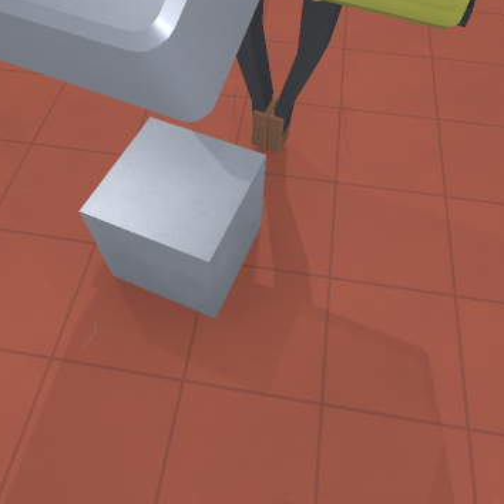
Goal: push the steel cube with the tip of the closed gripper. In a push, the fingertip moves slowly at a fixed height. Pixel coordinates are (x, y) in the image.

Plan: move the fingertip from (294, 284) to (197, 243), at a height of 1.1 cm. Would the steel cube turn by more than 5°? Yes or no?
No
